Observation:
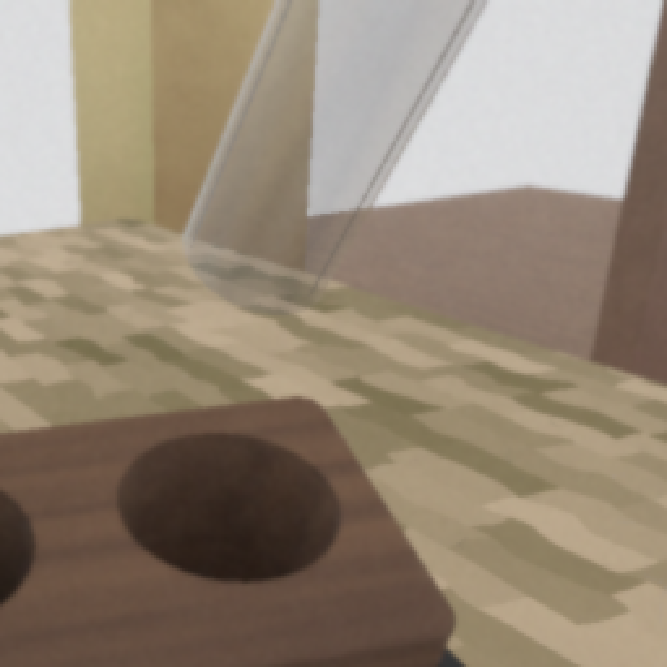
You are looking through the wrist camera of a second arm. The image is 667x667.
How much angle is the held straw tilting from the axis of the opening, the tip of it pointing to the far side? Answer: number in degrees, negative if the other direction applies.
9

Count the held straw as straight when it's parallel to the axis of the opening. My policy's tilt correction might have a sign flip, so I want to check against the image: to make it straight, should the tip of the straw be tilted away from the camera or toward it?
The tip should be tilted toward the camera.

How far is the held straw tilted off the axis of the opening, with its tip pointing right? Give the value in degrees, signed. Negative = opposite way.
-14

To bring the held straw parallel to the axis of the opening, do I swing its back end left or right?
Left

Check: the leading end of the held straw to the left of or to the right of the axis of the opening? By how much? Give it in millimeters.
1.1 mm left

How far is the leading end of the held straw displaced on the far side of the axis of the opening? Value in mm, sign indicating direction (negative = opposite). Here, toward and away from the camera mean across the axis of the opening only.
-2.3
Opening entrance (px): [228, 502]
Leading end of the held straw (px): [255, 260]
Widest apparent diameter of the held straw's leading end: 150 px
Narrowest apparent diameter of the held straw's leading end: 93 px
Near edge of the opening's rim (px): [215, 580]
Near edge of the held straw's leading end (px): [243, 308]
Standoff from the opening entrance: 24.9 mm
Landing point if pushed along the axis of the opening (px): [213, 517]
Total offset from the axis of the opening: 2.5 mm
